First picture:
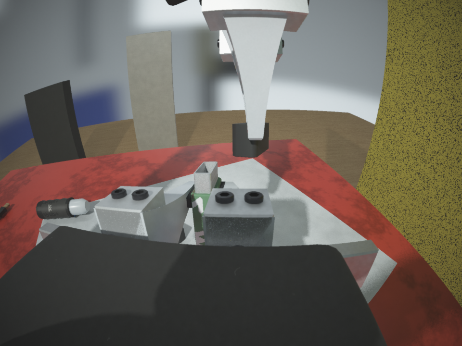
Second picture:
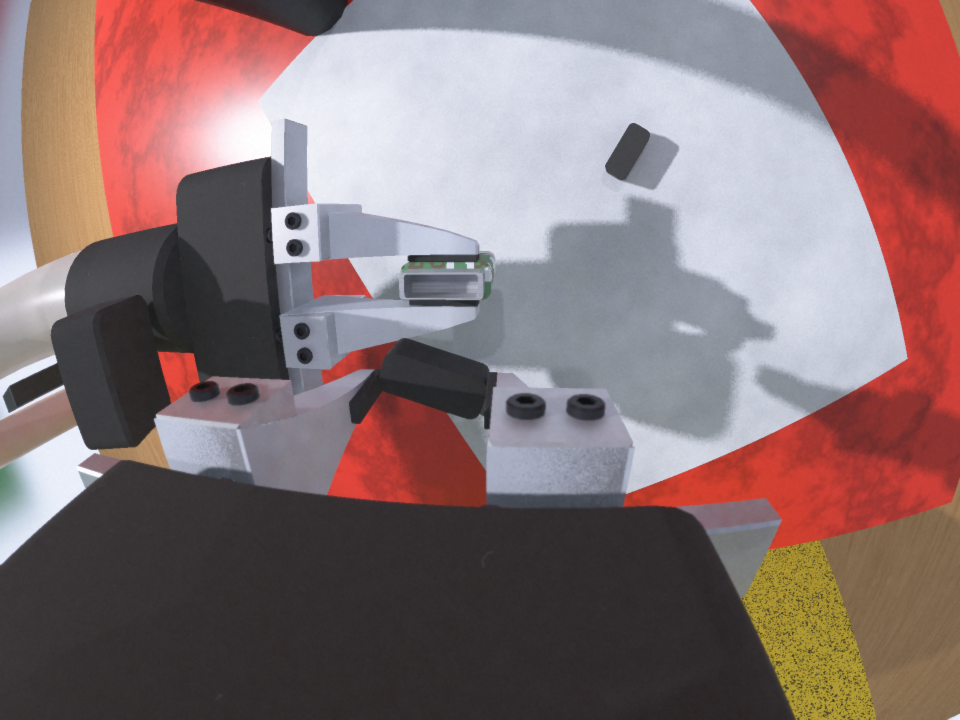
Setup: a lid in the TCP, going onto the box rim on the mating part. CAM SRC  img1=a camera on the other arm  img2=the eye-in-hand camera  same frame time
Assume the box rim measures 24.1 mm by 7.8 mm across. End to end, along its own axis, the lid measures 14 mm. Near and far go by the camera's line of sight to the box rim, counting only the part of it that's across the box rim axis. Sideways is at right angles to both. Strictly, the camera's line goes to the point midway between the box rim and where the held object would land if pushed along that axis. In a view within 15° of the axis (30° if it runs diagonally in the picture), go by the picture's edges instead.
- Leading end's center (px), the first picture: (252, 151)
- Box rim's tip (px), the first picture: (206, 166)
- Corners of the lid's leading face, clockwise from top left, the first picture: (230, 156), (249, 147), (269, 148), (256, 158)
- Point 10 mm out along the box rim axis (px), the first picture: (205, 146)
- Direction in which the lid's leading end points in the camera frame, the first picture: [0.01, 0.96, 0.27]
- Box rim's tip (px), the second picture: (440, 286)
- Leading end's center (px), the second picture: (439, 368)
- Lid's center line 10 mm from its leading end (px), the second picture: (434, 381)
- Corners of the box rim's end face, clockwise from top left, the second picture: (398, 273), (483, 272), (483, 300), (399, 299)
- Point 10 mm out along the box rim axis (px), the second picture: (434, 292)
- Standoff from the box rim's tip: 7.3 mm
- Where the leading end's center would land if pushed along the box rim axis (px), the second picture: (443, 359)
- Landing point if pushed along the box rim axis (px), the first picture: (252, 166)
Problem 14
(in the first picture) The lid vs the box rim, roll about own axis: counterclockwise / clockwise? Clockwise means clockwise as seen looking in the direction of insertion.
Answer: Clockwise
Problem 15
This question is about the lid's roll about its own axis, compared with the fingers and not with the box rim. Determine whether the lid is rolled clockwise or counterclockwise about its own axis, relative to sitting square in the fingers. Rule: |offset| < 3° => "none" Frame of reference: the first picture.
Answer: Clockwise
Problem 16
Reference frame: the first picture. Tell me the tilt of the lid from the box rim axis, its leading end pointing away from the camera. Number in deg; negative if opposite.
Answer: 0
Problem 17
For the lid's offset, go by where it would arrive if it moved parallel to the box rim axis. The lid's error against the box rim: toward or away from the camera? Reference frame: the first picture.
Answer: Toward
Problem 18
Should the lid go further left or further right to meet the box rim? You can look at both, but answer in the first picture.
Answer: left
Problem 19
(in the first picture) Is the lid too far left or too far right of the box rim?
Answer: right
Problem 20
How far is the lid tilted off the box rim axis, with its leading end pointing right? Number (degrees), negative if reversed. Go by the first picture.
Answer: 0
